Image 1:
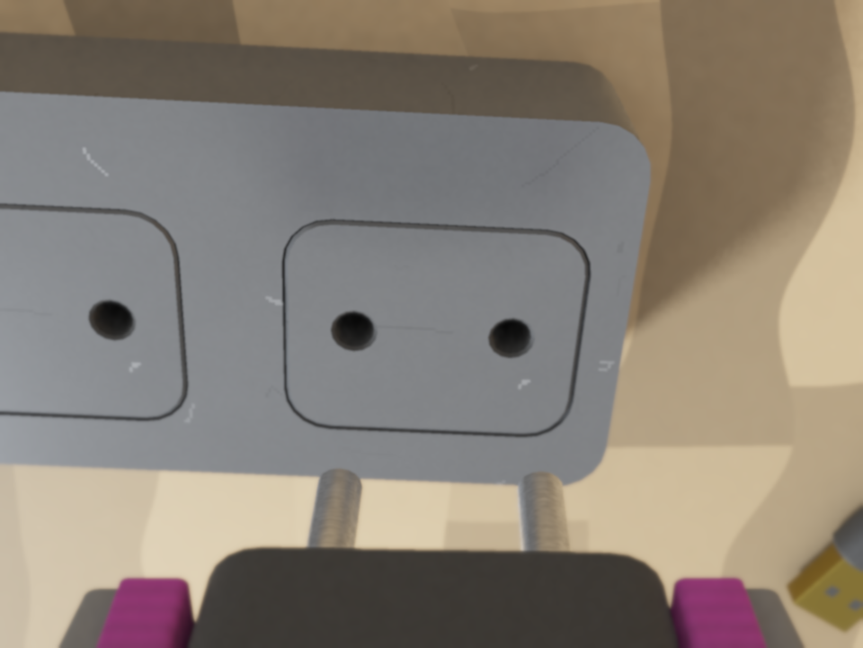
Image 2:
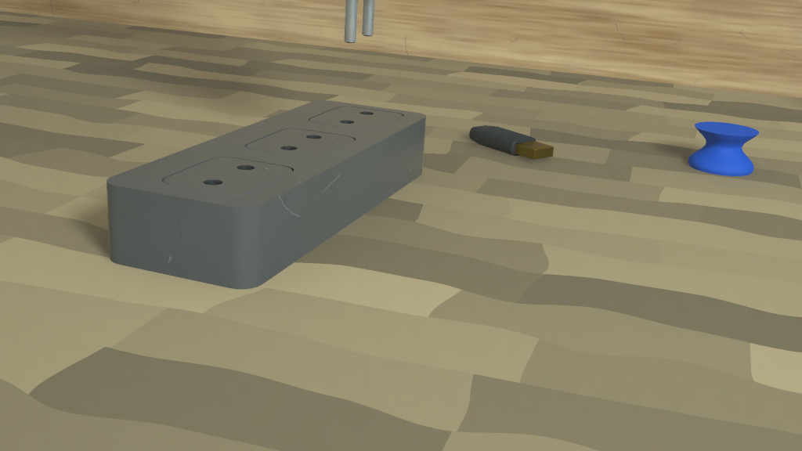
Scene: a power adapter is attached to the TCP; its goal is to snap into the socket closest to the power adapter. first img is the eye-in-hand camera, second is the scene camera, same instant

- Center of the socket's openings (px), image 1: [433, 334]
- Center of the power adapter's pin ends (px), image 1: [439, 484]
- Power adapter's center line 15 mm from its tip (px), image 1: [436, 599]
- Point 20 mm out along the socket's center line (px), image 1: [433, 430]
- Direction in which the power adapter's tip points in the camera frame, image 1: [0.02, -0.50, 0.87]
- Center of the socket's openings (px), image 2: [357, 117]
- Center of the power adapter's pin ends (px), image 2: [359, 38]
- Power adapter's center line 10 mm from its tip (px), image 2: [360, 12]
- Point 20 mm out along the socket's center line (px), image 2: [359, 66]
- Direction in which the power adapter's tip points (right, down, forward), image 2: [-0.06, 0.94, 0.35]
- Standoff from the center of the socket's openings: 30 mm
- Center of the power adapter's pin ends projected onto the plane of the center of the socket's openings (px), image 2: [355, 116]
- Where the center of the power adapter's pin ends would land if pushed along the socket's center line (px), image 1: [437, 328]
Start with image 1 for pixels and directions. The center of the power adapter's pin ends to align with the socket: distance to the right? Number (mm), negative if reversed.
-1
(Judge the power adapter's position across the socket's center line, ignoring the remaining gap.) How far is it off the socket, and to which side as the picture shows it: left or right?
1 mm to the right
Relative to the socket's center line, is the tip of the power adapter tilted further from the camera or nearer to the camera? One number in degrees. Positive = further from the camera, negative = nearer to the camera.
-1
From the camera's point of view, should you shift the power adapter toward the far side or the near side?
The far side
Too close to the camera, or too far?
Too close.
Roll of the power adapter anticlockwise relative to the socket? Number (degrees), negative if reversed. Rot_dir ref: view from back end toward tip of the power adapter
+3
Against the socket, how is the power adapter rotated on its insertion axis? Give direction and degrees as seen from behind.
Anticlockwise 3°
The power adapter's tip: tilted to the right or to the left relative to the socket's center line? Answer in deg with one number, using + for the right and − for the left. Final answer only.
+1
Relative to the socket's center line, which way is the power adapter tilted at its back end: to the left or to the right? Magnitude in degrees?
Left, 1°
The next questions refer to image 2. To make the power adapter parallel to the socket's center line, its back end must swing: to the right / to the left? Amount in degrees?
0°
